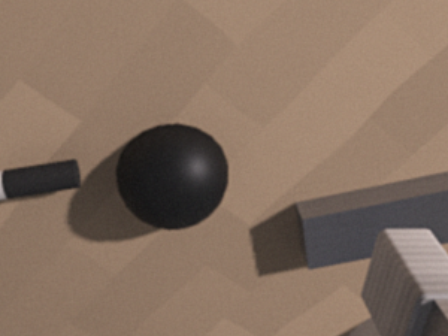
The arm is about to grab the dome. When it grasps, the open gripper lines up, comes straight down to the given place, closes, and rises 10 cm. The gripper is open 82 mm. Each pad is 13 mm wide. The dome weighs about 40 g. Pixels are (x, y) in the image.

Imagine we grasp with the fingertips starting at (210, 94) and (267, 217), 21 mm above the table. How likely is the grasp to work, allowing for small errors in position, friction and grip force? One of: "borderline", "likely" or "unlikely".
unlikely
